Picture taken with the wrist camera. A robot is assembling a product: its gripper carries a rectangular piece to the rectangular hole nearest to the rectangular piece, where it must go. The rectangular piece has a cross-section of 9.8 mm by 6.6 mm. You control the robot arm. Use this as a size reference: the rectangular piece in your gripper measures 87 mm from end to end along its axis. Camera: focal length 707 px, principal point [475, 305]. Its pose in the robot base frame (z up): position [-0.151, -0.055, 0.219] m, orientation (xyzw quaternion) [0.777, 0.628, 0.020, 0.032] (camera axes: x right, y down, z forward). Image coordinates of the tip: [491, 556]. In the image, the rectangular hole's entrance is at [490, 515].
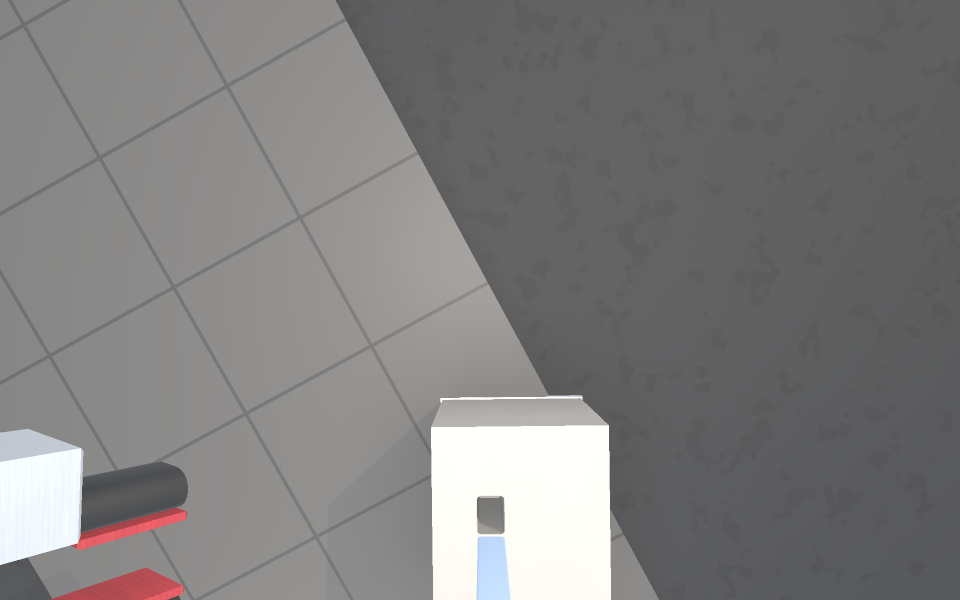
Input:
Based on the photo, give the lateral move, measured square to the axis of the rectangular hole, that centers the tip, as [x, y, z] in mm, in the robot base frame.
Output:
[-1.8, 0.6, -0.1]
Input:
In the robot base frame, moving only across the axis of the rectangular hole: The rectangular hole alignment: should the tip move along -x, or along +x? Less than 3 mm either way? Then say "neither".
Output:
neither
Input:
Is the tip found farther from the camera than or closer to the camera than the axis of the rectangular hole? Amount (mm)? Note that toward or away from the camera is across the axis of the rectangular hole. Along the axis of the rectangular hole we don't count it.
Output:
1.8 mm farther
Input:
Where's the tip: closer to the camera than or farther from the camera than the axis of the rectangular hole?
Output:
Farther
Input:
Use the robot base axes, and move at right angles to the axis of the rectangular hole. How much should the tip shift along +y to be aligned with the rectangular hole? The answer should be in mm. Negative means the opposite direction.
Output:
0.6
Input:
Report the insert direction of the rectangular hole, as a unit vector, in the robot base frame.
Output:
[0.07, -0.01, -1.00]
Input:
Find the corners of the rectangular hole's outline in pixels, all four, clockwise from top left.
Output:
[476, 496], [504, 496], [504, 534], [477, 534]
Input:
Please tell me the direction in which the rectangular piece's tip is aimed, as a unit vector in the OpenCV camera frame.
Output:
[0.01, 0.00, 1.00]
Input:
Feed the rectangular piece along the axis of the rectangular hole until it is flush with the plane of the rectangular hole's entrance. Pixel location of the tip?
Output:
[490, 521]
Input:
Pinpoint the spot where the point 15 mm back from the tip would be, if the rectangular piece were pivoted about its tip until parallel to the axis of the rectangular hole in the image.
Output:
[492, 580]
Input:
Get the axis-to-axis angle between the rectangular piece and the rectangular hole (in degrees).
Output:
0
